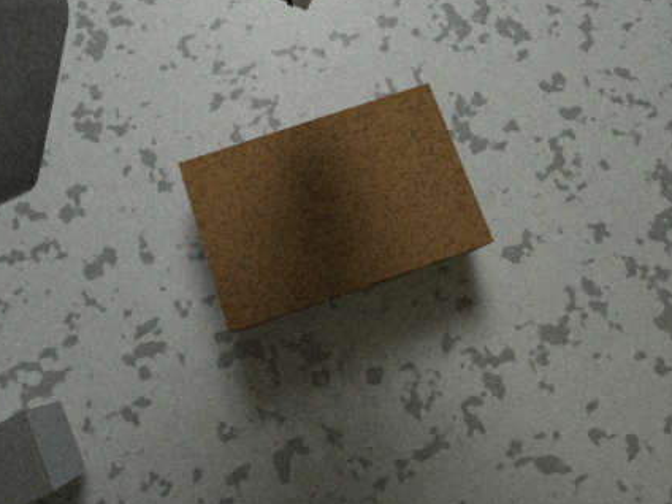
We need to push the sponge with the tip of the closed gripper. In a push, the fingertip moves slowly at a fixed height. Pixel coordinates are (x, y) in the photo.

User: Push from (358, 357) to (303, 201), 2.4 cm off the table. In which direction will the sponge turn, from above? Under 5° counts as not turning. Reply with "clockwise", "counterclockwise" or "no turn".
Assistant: clockwise
